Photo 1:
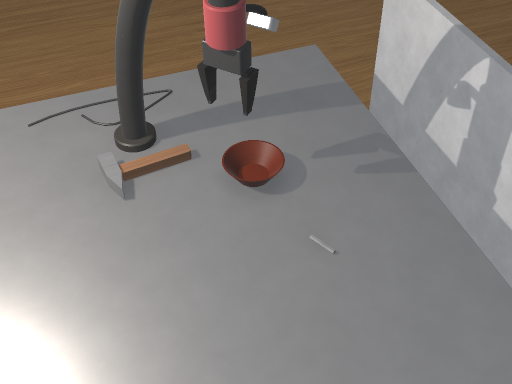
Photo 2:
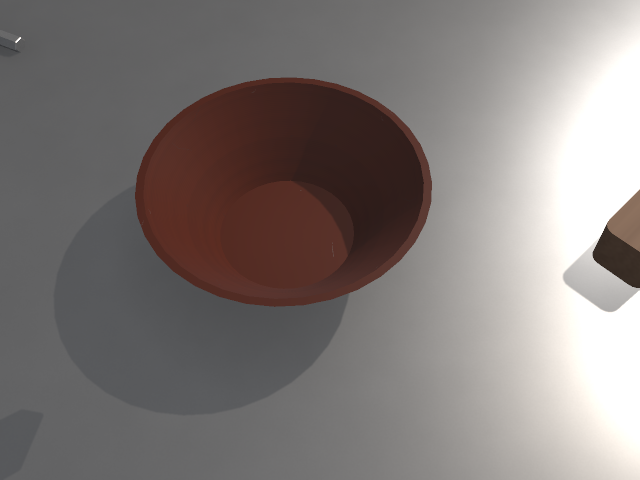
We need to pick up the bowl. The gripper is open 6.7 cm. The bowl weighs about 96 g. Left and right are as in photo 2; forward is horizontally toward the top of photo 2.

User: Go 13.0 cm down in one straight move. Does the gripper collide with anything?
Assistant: No
